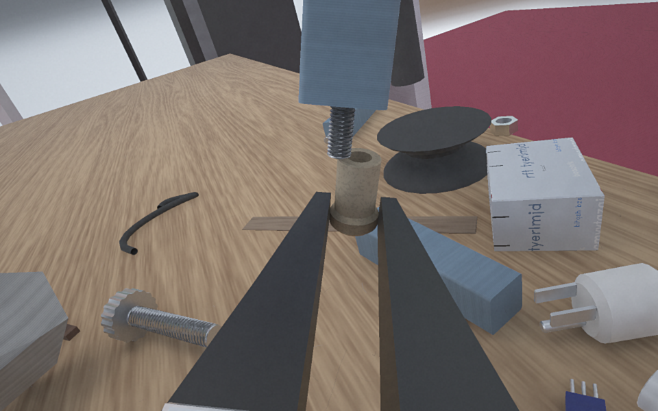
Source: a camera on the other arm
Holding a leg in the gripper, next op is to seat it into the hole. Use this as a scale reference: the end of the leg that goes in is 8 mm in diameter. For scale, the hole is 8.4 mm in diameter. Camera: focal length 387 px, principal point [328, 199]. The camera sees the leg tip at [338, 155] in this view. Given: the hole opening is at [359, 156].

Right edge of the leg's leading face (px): [350, 156]
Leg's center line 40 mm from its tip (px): [350, 19]
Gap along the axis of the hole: 2 mm
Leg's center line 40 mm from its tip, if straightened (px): [347, 20]
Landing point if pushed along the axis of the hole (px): [338, 159]
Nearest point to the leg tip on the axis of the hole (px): [360, 152]

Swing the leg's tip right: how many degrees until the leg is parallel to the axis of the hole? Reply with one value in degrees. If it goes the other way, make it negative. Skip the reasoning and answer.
1

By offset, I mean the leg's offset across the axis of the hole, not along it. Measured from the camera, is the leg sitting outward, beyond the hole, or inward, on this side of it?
Inward

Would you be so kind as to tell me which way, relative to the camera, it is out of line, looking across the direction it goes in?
Toward the camera

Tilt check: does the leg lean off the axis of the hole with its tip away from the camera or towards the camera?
Towards

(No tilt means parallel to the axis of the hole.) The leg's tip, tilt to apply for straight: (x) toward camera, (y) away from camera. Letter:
y
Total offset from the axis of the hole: 8 mm
